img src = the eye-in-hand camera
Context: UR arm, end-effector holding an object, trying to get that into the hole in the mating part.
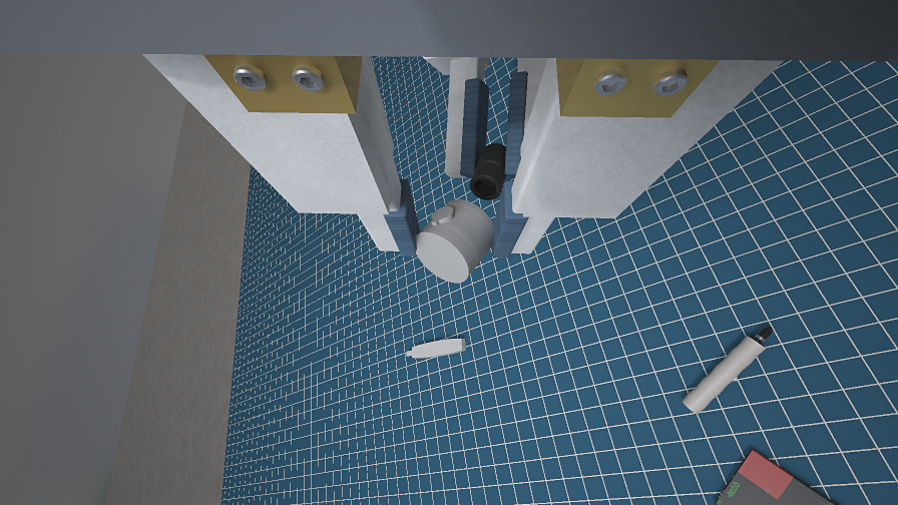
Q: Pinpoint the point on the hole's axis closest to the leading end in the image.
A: (478, 206)
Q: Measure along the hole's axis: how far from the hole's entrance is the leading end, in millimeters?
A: 10.7 mm
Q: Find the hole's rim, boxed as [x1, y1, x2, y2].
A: [474, 179, 496, 197]
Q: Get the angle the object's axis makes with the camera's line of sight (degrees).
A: 50 degrees
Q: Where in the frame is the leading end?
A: (478, 213)
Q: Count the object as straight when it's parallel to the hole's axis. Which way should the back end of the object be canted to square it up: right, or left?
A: It should be canted right.
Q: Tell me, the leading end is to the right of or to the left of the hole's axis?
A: Right
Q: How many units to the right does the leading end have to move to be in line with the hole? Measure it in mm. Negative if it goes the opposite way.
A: -1.2
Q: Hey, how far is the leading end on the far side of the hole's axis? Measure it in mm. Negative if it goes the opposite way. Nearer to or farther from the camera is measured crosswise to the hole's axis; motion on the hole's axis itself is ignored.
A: 4.1
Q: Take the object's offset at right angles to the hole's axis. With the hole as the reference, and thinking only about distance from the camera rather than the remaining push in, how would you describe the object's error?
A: Further from the camera than the target
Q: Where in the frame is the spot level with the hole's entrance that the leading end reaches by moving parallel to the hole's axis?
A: (485, 196)
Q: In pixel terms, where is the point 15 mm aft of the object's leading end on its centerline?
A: (459, 236)
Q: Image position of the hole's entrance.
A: (485, 188)
